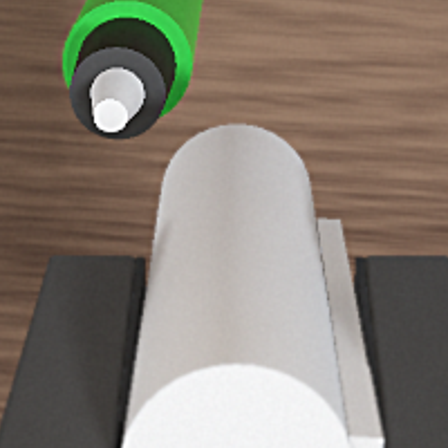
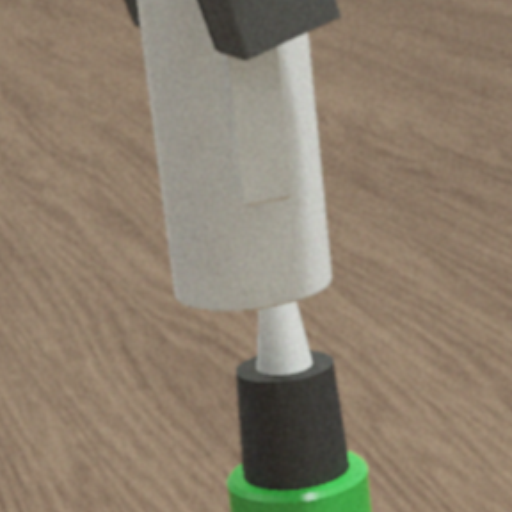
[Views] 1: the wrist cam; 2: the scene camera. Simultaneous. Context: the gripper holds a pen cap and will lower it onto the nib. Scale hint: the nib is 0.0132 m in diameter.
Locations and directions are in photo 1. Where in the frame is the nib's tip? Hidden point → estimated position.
[110, 115]
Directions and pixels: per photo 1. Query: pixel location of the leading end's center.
[236, 194]
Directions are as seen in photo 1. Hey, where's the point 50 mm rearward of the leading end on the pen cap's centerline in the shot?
[236, 416]
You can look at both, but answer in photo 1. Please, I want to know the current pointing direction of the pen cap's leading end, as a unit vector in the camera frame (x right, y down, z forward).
[-0.01, -0.23, 0.97]
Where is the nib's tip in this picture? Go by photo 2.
[276, 293]
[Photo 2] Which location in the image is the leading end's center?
[253, 287]
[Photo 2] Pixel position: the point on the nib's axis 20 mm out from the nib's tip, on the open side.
[257, 125]
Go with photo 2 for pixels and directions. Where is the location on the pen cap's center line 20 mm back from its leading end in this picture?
[232, 105]
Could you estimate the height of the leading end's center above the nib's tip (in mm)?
5.6 mm
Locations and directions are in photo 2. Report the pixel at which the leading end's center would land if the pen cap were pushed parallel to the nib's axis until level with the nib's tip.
[258, 336]
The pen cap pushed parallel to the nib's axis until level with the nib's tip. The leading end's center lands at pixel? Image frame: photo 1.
[236, 178]
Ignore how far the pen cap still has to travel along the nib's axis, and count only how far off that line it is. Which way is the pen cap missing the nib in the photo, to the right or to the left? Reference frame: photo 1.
It's missing it to the right.
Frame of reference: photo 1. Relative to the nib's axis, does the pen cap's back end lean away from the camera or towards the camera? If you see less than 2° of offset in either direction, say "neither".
neither
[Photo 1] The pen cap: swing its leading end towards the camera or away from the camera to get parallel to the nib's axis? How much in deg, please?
Towards, 0.1°
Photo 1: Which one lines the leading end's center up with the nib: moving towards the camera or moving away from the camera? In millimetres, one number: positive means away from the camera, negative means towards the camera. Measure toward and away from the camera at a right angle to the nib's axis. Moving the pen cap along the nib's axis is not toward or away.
-5.1
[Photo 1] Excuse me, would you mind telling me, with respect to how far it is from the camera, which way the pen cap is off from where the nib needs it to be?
Too far from the camera
